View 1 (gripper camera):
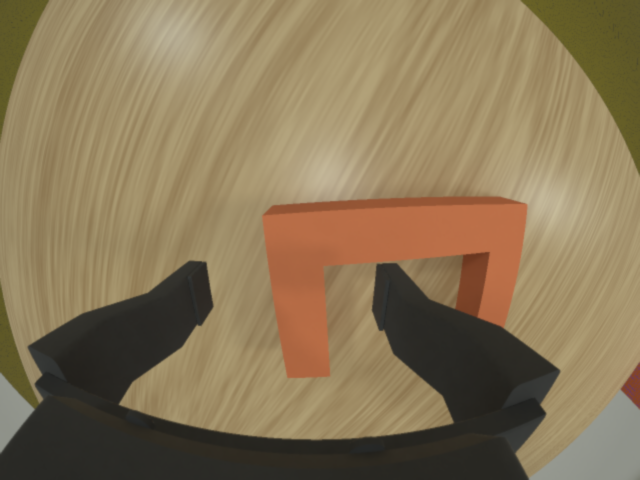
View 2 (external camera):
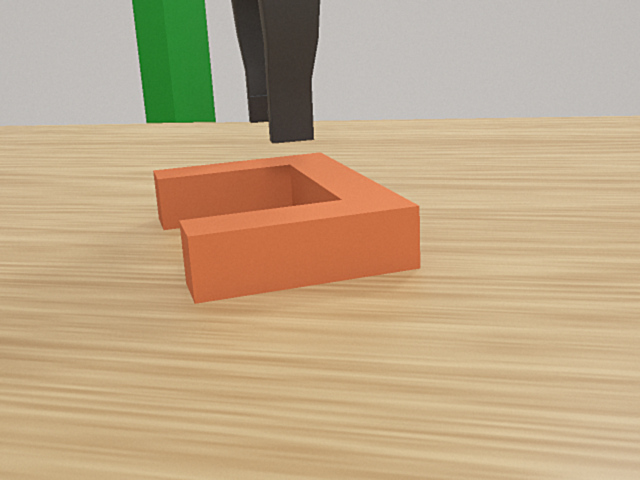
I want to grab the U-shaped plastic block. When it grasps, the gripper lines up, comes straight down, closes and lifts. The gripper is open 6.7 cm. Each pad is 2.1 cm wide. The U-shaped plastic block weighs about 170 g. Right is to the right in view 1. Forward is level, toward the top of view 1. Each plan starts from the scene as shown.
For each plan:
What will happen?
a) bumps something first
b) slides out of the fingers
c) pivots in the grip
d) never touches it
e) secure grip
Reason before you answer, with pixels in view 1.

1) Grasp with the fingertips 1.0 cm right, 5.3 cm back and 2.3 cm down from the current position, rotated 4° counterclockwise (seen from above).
Open fingertips: (257, 352) and (374, 348)
Their height above the table: 2.2 cm
Way in: clear.
The fingers overlap it by 0.6 cm from their tips.
Width at the pads: 2.5 cm
Once gripped, the pads press on it head-on.
Weight: about 170 g
Center of mass: (405, 270), 7.0 cm horizontally from the middle of where it's gripped
The pads can hold that.
Answer: e

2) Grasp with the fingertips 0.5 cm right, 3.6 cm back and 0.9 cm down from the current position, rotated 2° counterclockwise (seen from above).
Open fingertips: (238, 342) and (373, 339)
Their height above the table: 3.5 cm
Way in: clear.
Between the pads: nothing. They close 0.7 cm short of it.
Answer: d

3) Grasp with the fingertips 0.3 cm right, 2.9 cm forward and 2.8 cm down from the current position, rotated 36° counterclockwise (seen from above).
Open fingertips: (246, 242) and (359, 160)
Their height above the table: 1.6 cm
Way in: clear.
The fingers overlap it by 1.1 cm from their tips.
They meet a corner or a slope.
That's too steep for friction to hold.
Answer: b

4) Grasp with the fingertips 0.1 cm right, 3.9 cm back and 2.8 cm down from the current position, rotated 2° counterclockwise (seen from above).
Open fingertips: (241, 327) and (360, 325)
Their height above the table: 1.7 cm
Way in: clear.
The fingers overlap it by 1.1 cm from their tips.
Width at the pads: 2.4 cm
Once gripped, the pads press on it head-on.
Weight: about 170 g
Center of mass: (405, 270), 6.3 cm horizontally from the middle of where it's gripped
The pads can hold that.
Answer: e

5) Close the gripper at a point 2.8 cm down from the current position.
Open fingertips: (229, 260) and (362, 262)
Their height above the table: 1.6 cm
Way in: a finger hits the U-shaped plastic block at (370, 249).
Answer: a

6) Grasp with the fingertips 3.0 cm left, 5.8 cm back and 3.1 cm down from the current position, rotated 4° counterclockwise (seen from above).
Open fingertips: (201, 345) and (304, 347)
Their height above the table: 1.3 cm
Way in: a finger hits the U-shaped plastic block at (302, 349).
Answer: a
